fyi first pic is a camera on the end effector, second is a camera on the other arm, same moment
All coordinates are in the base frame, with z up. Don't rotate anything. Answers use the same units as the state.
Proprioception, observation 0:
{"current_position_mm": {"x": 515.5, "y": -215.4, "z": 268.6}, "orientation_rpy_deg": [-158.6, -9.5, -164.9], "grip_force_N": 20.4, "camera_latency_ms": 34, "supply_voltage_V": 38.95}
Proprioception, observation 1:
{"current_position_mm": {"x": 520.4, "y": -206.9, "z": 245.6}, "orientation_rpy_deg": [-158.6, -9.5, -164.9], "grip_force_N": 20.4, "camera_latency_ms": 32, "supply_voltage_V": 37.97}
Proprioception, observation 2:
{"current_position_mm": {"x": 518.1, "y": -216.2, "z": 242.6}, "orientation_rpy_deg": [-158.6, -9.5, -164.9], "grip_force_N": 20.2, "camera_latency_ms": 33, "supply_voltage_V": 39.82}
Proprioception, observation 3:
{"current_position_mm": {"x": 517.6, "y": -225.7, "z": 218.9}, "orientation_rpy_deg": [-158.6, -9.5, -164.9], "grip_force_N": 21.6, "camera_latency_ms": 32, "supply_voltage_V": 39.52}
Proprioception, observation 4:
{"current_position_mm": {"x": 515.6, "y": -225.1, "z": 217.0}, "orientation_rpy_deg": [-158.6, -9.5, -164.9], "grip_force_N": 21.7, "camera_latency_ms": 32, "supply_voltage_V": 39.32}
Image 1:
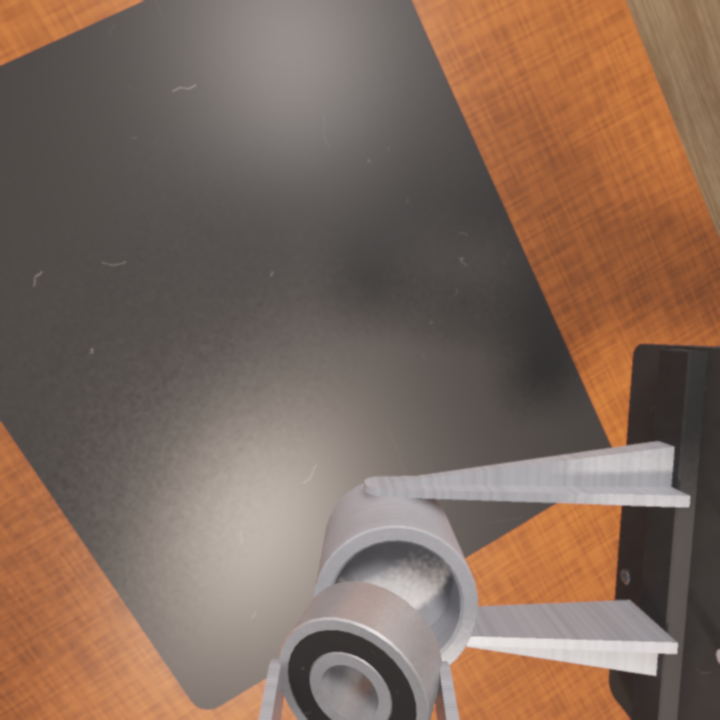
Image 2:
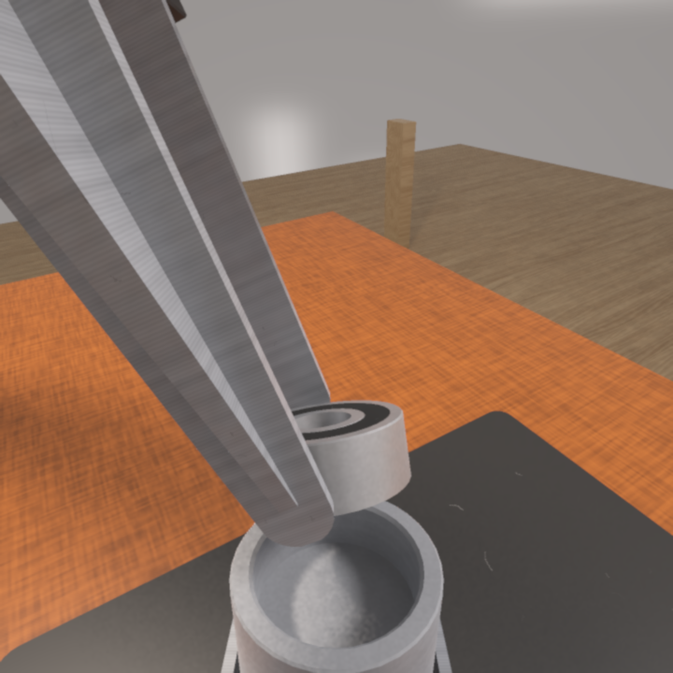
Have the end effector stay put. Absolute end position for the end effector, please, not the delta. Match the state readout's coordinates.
{"x": 515.6, "y": -225.1, "z": 217.0}
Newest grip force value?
21.7 N
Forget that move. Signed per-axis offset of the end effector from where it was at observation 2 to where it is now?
{"x": -2.5, "y": -8.9, "z": -25.6}
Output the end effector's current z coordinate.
217.0
